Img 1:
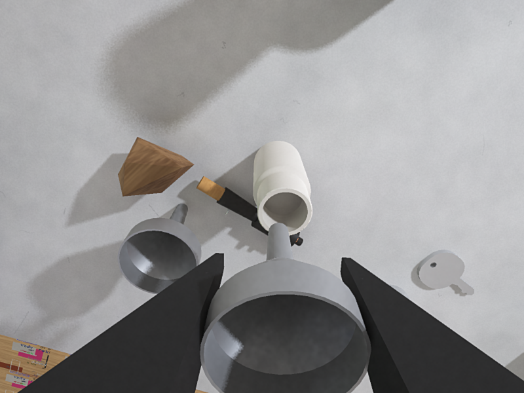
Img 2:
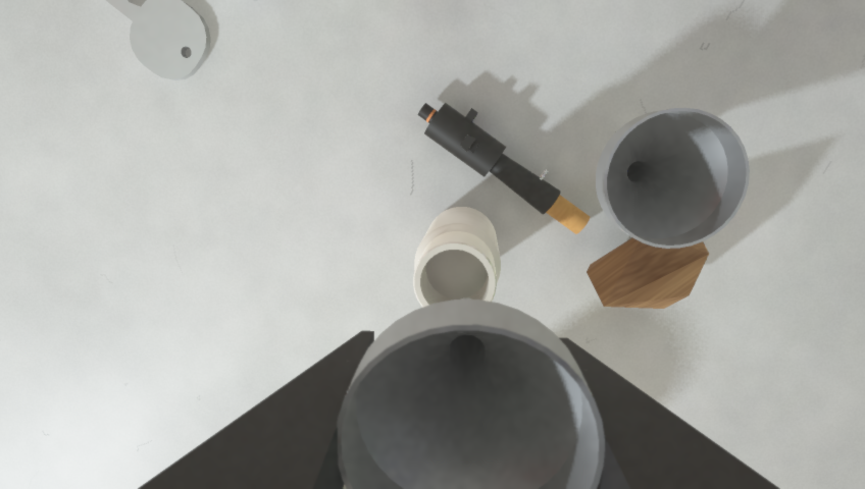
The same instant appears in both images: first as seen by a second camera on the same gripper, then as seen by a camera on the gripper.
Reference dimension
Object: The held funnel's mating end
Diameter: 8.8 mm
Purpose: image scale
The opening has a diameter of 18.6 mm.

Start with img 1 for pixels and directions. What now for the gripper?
It's lined up and straight, so slide it straight in.
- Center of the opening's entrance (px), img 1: (284, 212)
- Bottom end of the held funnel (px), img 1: (278, 231)
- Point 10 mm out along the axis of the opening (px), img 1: (286, 225)
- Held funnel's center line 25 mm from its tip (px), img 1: (280, 274)
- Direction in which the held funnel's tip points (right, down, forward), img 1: [0.02, -0.41, 0.91]
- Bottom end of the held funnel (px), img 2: (466, 312)
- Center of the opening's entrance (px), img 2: (454, 283)
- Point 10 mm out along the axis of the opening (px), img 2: (452, 293)
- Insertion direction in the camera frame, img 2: [0.09, -0.20, 0.98]
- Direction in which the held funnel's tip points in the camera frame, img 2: [0.06, -0.22, 0.97]
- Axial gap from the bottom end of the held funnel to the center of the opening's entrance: 18 mm
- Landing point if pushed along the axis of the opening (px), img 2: (468, 290)
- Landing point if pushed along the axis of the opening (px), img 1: (276, 208)
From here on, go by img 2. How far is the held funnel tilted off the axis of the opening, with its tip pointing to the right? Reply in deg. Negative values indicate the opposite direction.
-2
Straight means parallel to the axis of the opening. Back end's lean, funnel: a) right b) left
a
